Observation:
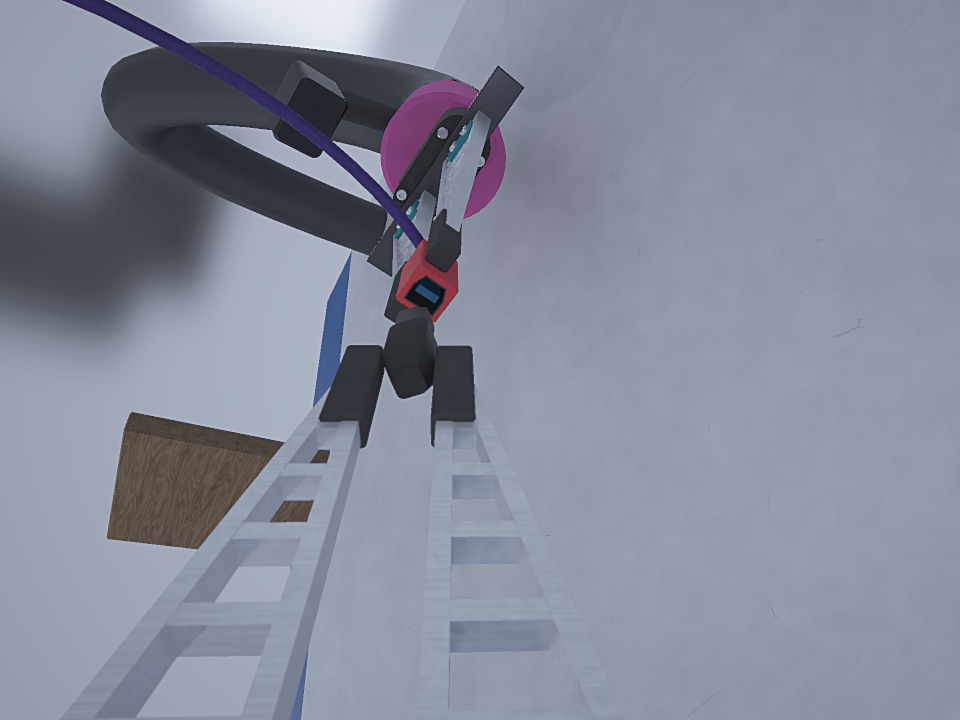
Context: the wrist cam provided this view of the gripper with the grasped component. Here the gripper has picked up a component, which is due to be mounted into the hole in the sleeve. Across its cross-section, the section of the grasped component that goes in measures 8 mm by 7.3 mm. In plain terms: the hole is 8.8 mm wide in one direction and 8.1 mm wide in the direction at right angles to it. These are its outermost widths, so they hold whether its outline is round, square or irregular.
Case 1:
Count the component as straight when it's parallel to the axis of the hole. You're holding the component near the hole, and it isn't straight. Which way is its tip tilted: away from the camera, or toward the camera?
away
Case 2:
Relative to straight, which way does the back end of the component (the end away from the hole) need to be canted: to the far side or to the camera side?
Far side
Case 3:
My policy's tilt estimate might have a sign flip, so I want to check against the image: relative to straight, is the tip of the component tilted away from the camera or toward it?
The tip is tilted away from the camera.
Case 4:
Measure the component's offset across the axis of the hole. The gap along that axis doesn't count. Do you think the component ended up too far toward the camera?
No
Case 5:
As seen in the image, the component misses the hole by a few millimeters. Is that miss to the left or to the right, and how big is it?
To the left, 2 mm
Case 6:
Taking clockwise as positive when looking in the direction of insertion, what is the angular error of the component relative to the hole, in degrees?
35.6°
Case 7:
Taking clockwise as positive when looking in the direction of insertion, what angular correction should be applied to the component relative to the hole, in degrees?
-35.6°
